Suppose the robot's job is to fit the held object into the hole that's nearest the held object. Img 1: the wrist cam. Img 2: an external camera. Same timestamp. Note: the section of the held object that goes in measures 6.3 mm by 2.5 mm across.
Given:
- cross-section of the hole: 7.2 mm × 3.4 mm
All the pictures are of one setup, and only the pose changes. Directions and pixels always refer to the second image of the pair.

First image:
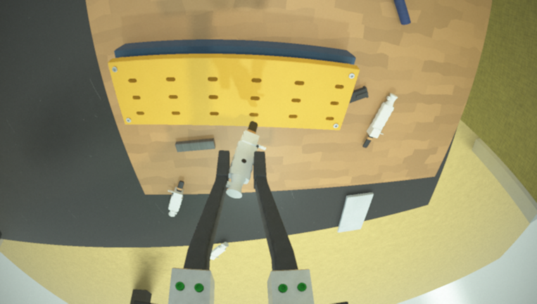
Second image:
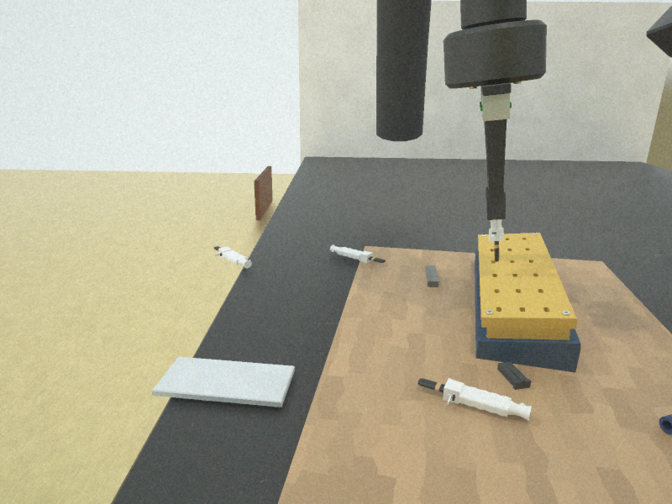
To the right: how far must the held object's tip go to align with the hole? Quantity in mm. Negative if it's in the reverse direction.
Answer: -1.7
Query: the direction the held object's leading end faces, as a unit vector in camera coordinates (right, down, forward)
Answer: [0.07, 0.99, 0.13]

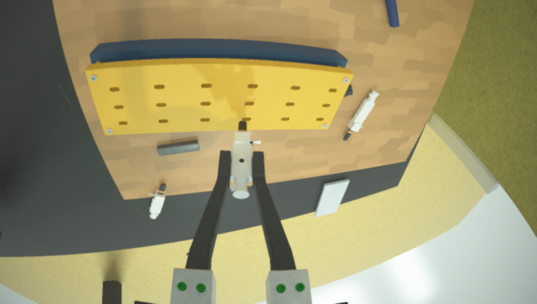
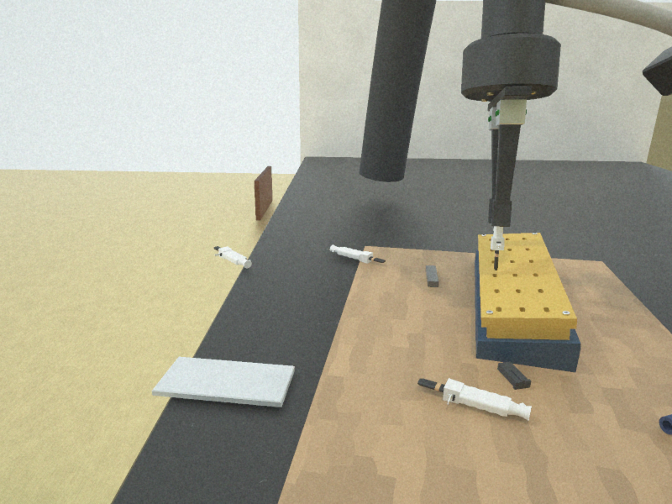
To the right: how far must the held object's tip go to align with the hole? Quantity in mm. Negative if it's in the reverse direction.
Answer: -0.5
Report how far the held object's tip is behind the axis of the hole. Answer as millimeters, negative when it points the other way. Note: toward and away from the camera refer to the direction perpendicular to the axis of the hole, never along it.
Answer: 3.4
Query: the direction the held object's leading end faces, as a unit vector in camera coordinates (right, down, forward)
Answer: [-0.01, 0.99, 0.17]

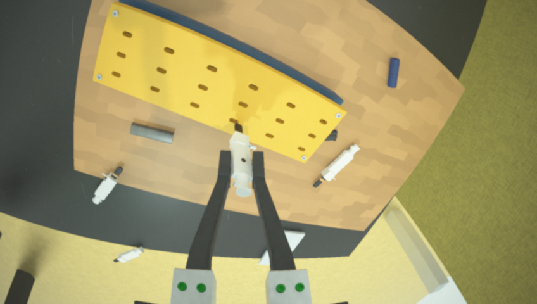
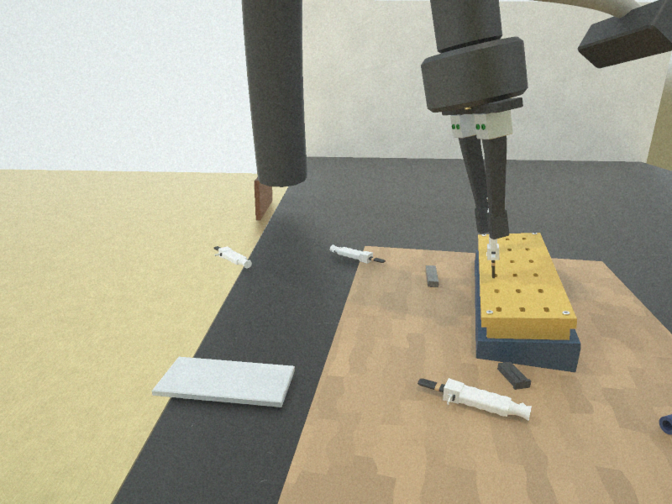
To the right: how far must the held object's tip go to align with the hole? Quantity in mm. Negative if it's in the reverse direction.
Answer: 1.2
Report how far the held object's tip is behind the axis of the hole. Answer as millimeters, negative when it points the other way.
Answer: -4.4
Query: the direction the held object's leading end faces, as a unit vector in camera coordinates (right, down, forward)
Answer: [0.13, 0.93, 0.34]
